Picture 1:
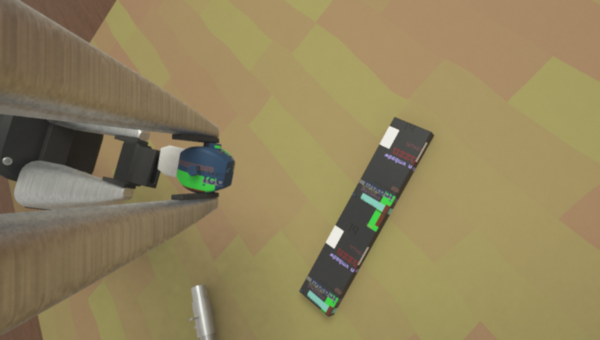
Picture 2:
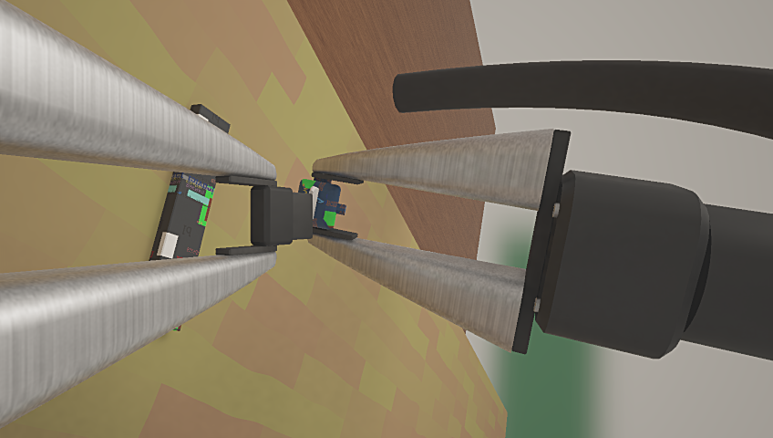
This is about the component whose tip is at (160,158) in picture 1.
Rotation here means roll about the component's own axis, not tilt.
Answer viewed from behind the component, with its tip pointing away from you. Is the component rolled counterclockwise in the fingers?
yes
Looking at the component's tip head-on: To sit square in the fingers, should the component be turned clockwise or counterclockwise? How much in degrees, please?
4.0° counterclockwise
